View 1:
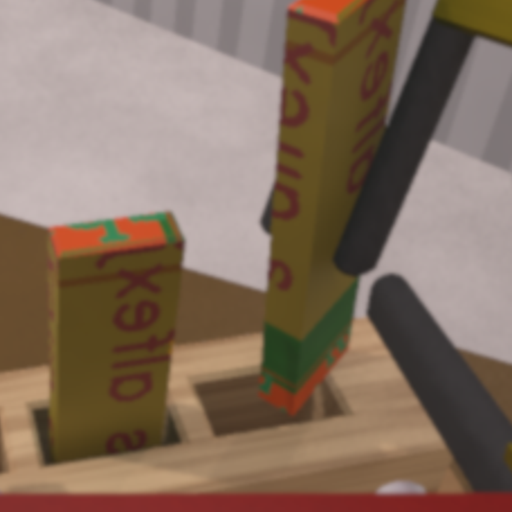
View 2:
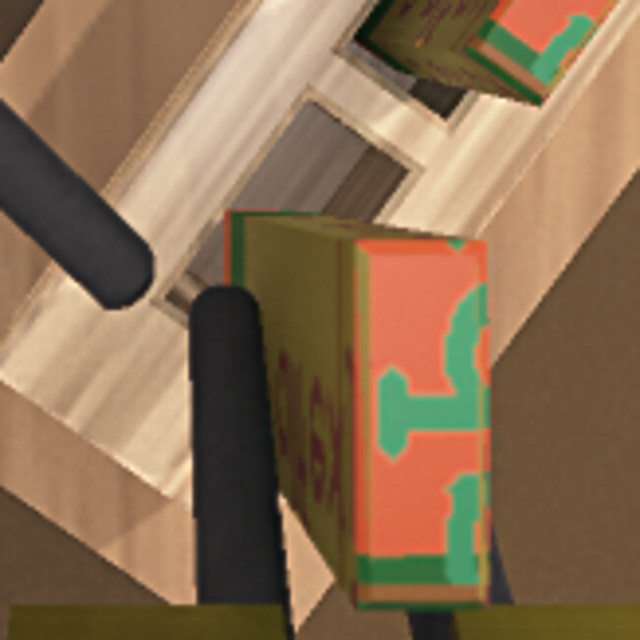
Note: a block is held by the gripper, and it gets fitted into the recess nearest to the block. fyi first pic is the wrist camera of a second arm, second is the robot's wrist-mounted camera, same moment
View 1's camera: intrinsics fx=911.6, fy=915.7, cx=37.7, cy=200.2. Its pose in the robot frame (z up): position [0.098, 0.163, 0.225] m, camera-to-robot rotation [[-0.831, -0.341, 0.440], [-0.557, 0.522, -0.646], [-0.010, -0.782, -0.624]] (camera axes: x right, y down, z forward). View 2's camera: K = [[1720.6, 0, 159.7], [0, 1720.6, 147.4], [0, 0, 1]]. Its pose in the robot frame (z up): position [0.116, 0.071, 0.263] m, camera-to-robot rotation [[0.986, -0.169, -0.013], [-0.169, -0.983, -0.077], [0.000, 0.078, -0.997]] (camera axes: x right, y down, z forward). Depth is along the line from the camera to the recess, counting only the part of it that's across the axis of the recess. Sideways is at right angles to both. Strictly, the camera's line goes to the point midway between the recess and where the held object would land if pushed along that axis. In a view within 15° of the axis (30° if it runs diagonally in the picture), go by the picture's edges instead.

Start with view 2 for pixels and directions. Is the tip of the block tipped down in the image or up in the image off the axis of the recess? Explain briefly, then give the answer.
Tip at [259, 308]
50 mm back along its center line: [334, 362]
If it were straight, that would be at [299, 427]
The difference has a component of 64.0 px up in the image
At about 13.71 px/mm, that's 64.0 / 13.71 = 4.7 mm
Its rear end leans asin(4.7 / 50) = 5° that way, so its tip points down in the image
Final answer: Down

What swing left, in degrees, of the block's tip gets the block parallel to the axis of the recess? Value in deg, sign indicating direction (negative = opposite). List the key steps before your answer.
Tip at [259, 308]
50 mm back along its center line: [334, 362]
If it were straight, that would be at [299, 427]
The difference has a component of 34.9 px right
At about 13.91 px/mm, that's 34.9 / 13.91 = 2.5 mm
Its rear end leans asin(2.5 / 50) = 3° that way, so its tip points left
Final answer: -3

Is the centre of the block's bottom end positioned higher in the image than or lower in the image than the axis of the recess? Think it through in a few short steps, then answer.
Tip at [259, 308], recess at [287, 236]
Gap along the axis ≈ 2.3 mm
Pushed straight in, it lands at [258, 304]
Its miss has a component of 68.0 px down in the image
Scale that way ≈ 9.71 px/mm
Offset = 68.0 / 9.71 = 7.0 mm
Final answer: Lower

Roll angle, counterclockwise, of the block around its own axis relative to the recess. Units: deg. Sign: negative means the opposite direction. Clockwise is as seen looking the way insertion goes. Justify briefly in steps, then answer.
Across its tip, its midline runs from [259, 217] to [259, 399]
Matched to the recess, that would run from [311, 233] to [206, 382]
So it's rolled about 36° counterclockwise
Final answer: 36

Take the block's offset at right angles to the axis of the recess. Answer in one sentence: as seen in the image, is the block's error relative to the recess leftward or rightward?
Its error is leftward.
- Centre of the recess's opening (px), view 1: [268, 395]
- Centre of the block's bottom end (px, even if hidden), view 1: [304, 374]
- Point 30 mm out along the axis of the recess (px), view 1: [294, 279]
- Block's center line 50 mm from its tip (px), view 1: [329, 168]
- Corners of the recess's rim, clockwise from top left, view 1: [192, 379], [317, 359], [346, 411], [215, 434]
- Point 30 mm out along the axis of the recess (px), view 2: [313, 282]
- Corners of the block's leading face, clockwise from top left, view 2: [230, 217], [287, 216], [288, 399], [231, 399]
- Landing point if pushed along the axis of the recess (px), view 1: [301, 382]

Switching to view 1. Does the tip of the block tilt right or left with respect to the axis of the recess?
Right

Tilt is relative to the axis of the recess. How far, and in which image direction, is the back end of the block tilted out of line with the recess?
5° to the left
